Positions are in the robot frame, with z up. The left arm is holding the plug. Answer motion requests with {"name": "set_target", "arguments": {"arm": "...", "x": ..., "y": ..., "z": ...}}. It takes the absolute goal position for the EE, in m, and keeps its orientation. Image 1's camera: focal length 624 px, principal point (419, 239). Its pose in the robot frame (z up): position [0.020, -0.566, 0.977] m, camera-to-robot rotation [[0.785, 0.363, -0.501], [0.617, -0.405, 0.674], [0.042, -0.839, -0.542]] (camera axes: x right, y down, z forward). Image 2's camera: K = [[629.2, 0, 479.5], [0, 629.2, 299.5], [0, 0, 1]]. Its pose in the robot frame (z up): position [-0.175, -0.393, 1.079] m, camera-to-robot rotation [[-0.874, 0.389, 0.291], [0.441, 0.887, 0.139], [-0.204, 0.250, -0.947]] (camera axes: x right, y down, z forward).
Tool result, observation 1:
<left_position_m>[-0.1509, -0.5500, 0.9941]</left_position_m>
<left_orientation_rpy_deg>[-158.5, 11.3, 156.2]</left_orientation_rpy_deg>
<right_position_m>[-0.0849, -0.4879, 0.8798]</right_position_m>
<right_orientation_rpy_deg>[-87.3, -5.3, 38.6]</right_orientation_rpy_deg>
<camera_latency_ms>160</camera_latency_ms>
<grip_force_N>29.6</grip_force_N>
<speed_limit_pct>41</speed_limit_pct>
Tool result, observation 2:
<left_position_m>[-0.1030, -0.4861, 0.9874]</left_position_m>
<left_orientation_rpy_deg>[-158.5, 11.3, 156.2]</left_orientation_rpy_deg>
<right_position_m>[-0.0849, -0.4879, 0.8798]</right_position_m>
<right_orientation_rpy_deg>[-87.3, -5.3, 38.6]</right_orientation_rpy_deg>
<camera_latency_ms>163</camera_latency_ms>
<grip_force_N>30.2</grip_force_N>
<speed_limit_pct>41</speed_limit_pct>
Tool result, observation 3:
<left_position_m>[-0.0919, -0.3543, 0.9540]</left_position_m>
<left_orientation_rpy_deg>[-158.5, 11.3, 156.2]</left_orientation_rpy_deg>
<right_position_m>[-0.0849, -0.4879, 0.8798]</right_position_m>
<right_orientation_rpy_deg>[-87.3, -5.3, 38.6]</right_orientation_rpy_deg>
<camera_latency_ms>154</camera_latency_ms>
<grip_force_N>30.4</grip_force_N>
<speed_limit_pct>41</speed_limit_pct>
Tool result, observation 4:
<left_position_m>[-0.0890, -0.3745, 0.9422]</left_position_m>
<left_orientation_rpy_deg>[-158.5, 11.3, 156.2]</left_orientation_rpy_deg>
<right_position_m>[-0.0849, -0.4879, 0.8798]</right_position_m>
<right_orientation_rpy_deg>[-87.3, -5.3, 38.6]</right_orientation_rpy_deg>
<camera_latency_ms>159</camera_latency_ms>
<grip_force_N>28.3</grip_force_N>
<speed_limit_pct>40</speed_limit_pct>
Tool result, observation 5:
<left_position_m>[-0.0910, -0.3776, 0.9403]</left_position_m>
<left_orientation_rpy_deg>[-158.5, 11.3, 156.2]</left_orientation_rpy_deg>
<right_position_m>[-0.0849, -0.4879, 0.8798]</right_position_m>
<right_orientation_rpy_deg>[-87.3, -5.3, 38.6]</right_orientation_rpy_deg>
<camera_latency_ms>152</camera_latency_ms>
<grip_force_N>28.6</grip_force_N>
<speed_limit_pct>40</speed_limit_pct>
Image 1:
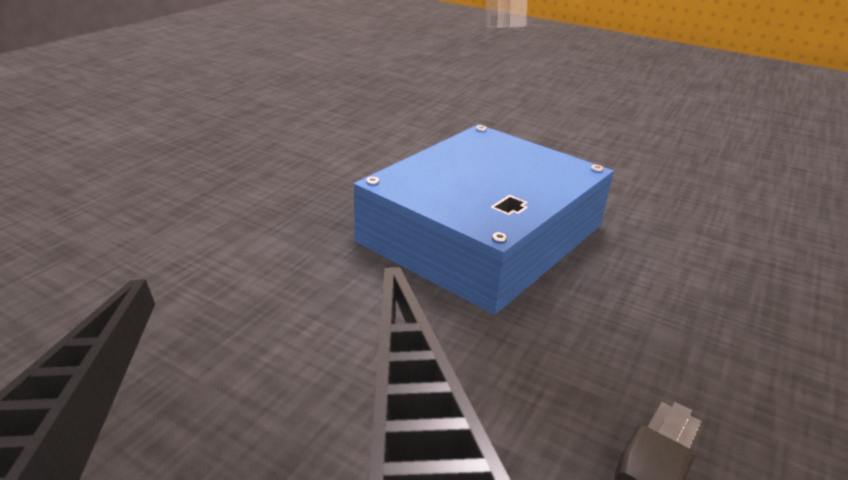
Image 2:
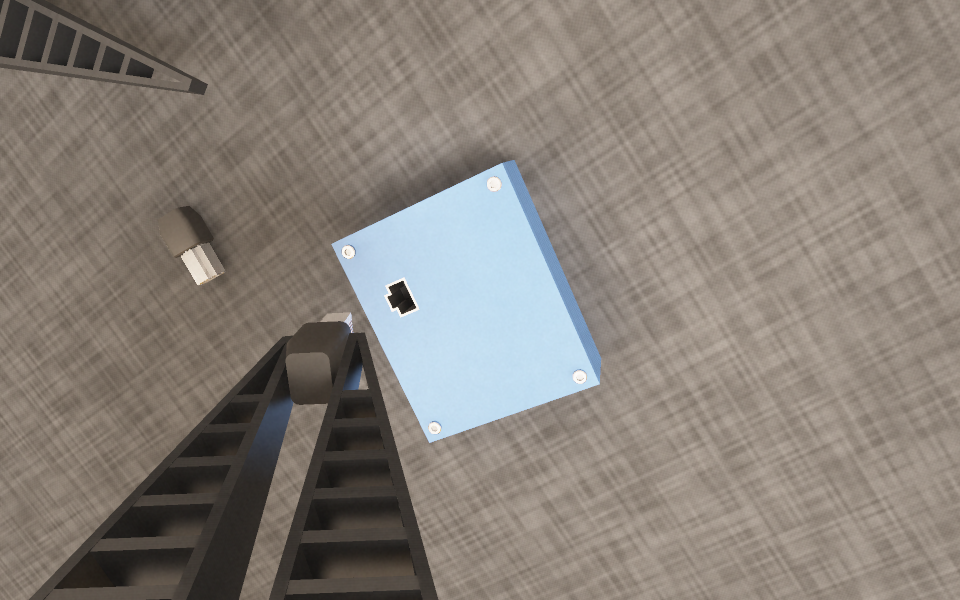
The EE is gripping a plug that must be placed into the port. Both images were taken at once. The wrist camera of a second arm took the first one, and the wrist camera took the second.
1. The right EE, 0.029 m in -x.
{"name": "set_target", "arguments": {"arm": "right", "x": -0.1139, "y": -0.4879, "z": 0.8798}}
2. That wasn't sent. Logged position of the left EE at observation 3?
[-0.0919, -0.3543, 0.9540]
